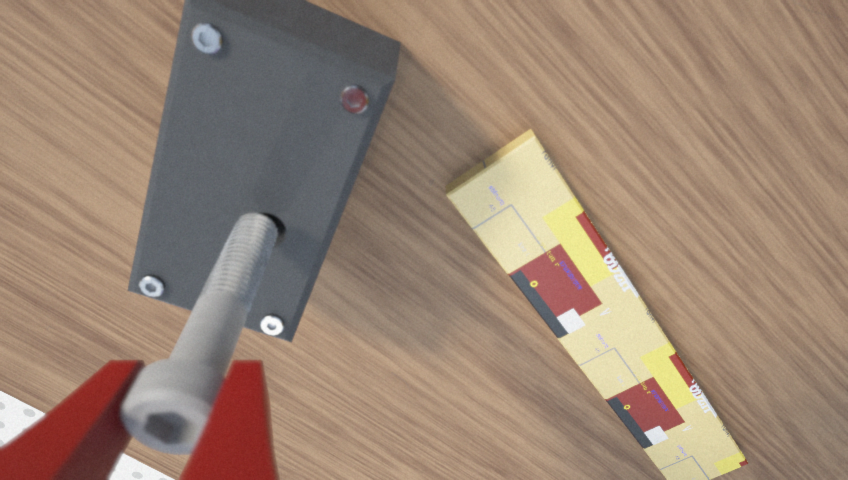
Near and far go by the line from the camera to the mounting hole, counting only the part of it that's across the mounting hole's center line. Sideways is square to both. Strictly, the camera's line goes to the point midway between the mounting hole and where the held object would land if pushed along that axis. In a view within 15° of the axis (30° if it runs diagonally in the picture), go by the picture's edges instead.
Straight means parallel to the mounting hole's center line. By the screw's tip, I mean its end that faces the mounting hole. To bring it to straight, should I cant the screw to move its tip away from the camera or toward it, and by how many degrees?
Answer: Tip away from the camera, 4.9°

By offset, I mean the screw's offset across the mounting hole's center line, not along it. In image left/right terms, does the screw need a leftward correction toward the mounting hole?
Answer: No

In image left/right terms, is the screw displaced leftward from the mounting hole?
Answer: Yes

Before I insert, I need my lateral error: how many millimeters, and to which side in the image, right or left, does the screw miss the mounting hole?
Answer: 1.6 mm, left

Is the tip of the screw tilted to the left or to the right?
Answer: The tip is tilted to the left.

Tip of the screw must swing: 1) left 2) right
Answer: 2

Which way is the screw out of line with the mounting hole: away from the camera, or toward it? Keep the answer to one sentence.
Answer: It is out of line toward the camera.

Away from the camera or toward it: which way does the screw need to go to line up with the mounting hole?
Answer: away

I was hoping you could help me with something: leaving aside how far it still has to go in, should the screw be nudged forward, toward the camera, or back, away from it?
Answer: back
